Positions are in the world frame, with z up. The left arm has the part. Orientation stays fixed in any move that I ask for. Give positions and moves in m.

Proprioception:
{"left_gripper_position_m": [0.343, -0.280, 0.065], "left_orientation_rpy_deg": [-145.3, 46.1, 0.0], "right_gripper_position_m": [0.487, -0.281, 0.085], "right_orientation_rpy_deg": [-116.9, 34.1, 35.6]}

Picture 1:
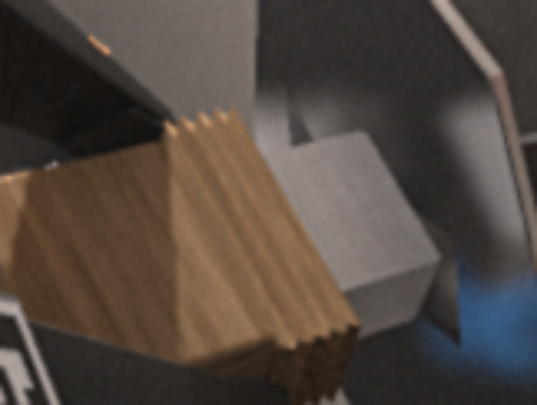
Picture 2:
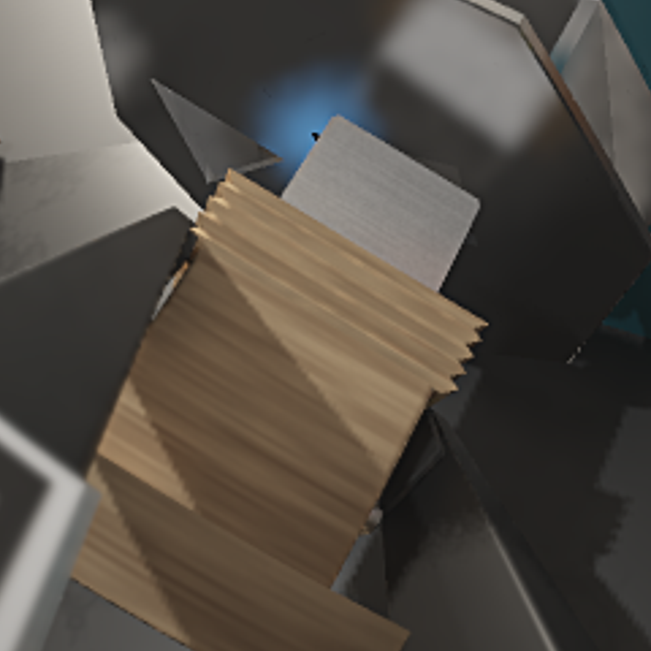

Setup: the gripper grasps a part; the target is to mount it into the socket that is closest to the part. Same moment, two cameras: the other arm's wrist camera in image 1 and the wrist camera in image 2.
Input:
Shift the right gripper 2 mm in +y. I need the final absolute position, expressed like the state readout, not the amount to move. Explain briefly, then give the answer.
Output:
Now at [0.487, -0.281, 0.085]
Move by [0.000, 0.002, 0.000]
x: 0.487 + 0.000 = 0.487
y: -0.281 + 0.002 = -0.279
z: 0.085 + 0.000 = 0.085
Answer: [0.487, -0.279, 0.085]
